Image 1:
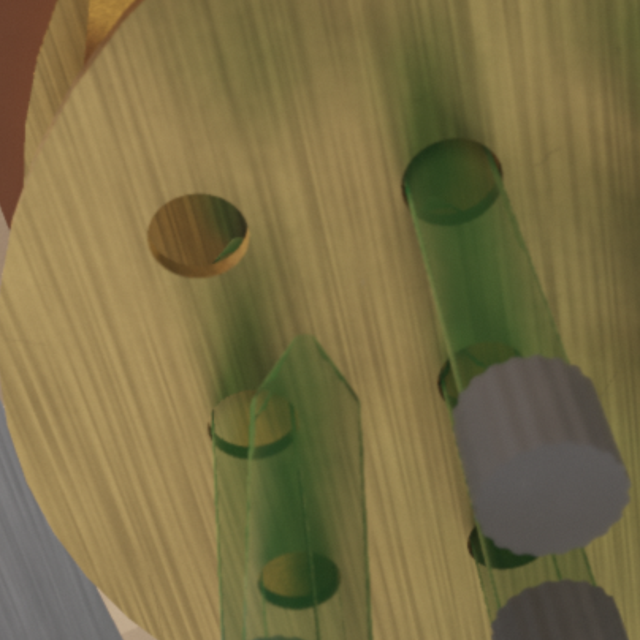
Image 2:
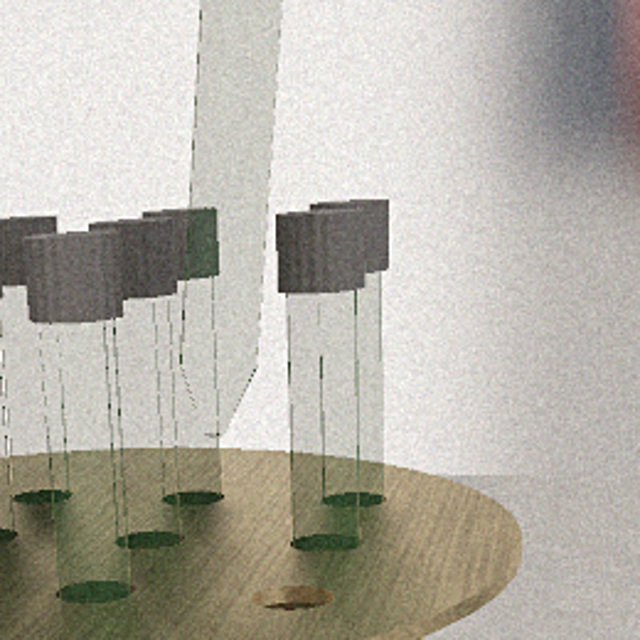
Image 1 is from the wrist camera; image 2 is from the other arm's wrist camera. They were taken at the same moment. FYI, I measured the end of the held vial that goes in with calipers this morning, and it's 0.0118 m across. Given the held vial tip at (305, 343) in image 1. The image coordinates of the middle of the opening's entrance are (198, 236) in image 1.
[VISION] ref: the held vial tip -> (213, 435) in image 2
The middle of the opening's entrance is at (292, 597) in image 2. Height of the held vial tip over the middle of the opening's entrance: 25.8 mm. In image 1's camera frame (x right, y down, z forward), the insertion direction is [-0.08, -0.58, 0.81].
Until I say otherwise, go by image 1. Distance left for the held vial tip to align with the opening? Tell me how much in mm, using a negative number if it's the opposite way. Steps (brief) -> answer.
Tip at (305, 343), opening at (198, 236)
Gap along the axis ≈ 25.8 mm
Pushed straight in, it lands at (288, 218)
Its miss has a component of 91.2 px right
Scale that way ≈ 7.92 px/mm
Offset = 91.2 / 7.92 = 11.5 mm
Final answer: 11.5
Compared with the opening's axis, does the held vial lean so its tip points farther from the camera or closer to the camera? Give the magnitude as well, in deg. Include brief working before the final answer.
Tip at (305, 343)
30 mm back along its center line: (307, 556)
If it were straight, that would be at (331, 536)
The difference has a component of 18.8 px farther from the camera
At about 7.39 px/mm, that's 18.8 / 7.39 = 2.5 mm
Its rear end leans asin(2.5 / 30) = 5° that way, so its tip points closer to the camera
Final answer: 5 degrees closer
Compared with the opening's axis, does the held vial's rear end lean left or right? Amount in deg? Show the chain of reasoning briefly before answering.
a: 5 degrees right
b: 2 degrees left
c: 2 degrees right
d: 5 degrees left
Tip at (305, 343)
30 mm back along its center line: (307, 556)
If it were straight, that would be at (331, 536)
The difference has a component of 24.9 px left
At about 10.49 px/mm, that's 24.9 / 10.49 = 2.4 mm
Its rear end leans asin(2.4 / 30) = 5° that way, so its tip points right
Final answer: d
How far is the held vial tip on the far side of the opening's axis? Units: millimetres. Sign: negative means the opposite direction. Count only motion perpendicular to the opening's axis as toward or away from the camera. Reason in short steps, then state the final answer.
Image 1: tip at (305, 343), opening at (198, 236)
Image 2: tip at (213, 435), opening at (292, 597)
Let g be the gap along the axis, d the offset away from image 1's camera, and s the offset to the right in image 1
s ≈ 11.5 mm
In image 1 it looks 12.3 mm out along the axis: 0.55 g + 0.83 d - 0.05 s = 12.3
In image 2 it looks 25.4 mm out along the axis: 0.96 g + 0.28 d + 0.1 s = 25.4
Solving: g = 25.7 mm, d = -1.5 mm
Final answer: -1.5
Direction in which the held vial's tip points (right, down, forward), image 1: [0.00, -0.66, 0.75]
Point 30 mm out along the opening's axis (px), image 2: (287, 407)
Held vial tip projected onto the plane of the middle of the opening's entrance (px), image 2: (220, 595)
